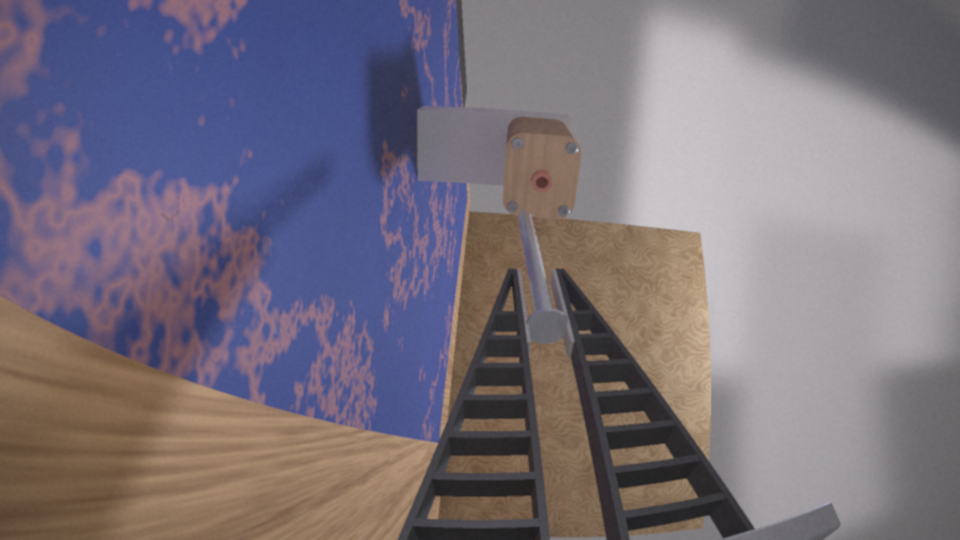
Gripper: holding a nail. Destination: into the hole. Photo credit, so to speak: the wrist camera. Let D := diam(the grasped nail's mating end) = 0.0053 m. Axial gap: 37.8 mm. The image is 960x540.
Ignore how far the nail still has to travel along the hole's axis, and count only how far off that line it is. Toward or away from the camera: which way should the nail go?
Away from the camera
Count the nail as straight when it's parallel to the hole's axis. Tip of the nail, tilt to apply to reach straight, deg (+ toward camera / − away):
-4°
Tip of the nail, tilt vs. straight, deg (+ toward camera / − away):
4°
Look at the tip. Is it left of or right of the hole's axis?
left
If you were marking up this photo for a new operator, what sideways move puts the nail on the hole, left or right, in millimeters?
Right, 10.0 mm
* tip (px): (522, 209)
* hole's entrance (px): (542, 183)
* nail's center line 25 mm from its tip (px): (529, 238)
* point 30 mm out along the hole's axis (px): (546, 204)
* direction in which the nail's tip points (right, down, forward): [0.00, -0.55, 0.84]
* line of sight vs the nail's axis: 26°
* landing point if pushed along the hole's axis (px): (521, 181)
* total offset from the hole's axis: 10.3 mm
